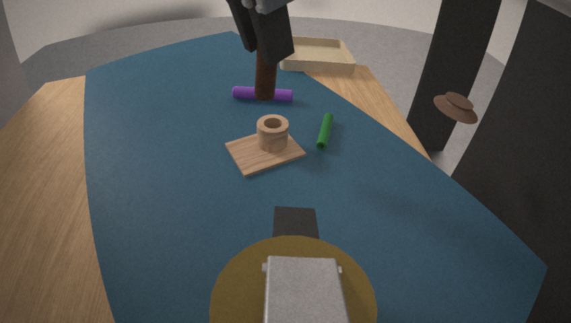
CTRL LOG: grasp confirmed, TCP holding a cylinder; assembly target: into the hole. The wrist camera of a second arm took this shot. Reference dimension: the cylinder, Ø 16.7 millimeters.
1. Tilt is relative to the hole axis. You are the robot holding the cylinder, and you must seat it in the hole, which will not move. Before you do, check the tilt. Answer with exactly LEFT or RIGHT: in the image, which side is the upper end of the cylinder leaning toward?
RIGHT

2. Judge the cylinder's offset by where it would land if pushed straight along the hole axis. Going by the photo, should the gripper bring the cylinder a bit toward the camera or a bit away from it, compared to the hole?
A bit away from the camera, 5.5 mm.

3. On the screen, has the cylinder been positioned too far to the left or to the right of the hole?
It has been positioned too far to the left.

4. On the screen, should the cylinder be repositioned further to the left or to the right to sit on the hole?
It should be repositioned further to the right.

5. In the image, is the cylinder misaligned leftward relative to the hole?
Yes
